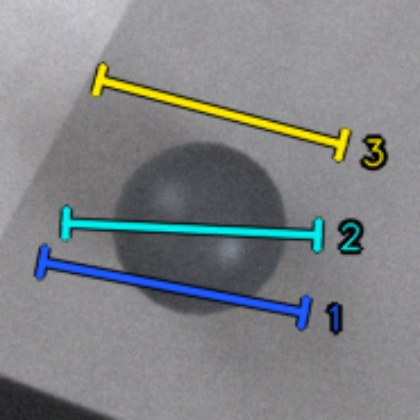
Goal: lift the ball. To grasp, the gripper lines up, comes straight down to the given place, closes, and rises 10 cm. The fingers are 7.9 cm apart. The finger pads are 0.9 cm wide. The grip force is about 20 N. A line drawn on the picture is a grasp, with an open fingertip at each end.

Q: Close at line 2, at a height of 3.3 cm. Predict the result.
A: It's held firmly, and lifts cleanly.
